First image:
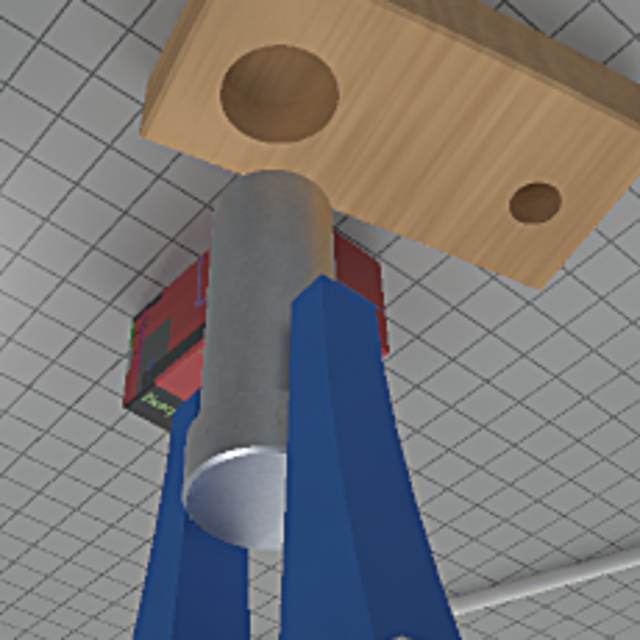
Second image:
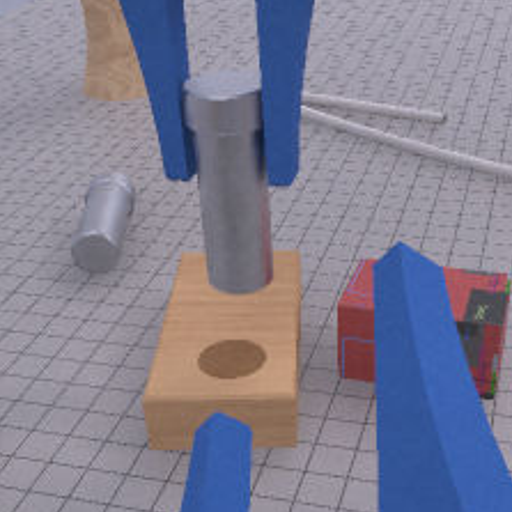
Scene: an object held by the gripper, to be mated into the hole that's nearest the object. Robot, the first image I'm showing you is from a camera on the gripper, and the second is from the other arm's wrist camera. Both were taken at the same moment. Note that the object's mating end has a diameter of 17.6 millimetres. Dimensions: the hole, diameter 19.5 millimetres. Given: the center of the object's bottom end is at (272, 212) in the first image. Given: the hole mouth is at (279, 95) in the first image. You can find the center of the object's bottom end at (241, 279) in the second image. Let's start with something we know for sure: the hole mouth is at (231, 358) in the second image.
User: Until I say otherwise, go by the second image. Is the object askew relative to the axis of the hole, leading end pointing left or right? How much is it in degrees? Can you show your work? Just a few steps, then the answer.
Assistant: Leading end at (241, 279)
50 mm back along its center line: (226, 94)
If it were straight, that would be at (224, 93)
The difference has a component of 1.1 px right
At about 4.28 px/mm, that's 1.1 / 4.28 = 0.3 mm
Its rear end leans asin(0.3 / 50) = 0° that way
So: 0 deg

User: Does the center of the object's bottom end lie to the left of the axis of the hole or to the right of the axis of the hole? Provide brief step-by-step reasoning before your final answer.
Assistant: Leading end at (241, 279), hole at (231, 358)
Gap along the axis ≈ 25.0 mm
Pushed straight in, it lands at (247, 356)
Its miss has a component of 16.2 px right
Scale that way ≈ 3.54 px/mm
Offset = 16.2 / 3.54 = 4.6 mm
So: right

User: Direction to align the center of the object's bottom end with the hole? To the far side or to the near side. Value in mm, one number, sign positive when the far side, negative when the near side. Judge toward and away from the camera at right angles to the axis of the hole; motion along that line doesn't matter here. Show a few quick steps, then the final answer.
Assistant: The second image: leading end at (241, 279), hole at (231, 358)
The first image: leading end at (272, 212), hole at (279, 95)
Let g be the gap along the axis, d the offset away from the second image's camera, and s the offset to the right in the second image
s ≈ 4.6 mm
In the second image it looks 20.7 mm out along the axis: 0.82 g + 0.57 d - 0.01 s = 20.7
In the first image it looks -1.2 mm across the axis (right is positive): 0.94 d - 0.33 s = -1.2
Solving: g = 25.1 mm, d = 0.3 mm
So: -0.3

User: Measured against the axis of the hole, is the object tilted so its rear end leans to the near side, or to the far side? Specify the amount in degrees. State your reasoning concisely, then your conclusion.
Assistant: If it were straight, the object would be seen about 60° from end-on
It's seen about 60° from end-on
Its rear end leans 60 - 60 = 0°
So: 0 deg

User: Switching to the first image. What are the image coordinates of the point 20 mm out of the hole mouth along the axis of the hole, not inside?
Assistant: (280, 168)

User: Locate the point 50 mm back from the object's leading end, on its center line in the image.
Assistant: (269, 485)

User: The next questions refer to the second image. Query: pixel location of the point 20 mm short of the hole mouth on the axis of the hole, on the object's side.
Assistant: (225, 297)

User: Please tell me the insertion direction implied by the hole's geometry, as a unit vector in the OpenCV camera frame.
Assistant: [0.04, 0.82, 0.57]

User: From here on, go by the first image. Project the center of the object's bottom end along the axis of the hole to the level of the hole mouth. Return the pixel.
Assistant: (272, 118)

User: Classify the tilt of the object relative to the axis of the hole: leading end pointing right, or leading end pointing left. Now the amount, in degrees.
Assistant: 0 deg

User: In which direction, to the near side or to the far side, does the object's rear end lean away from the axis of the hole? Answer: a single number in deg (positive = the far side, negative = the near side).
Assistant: 0

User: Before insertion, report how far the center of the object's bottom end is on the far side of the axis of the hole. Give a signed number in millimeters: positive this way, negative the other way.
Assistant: 4.4

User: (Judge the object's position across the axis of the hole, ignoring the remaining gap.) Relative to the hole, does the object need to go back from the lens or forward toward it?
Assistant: Forward toward the lens, 4.4 mm.
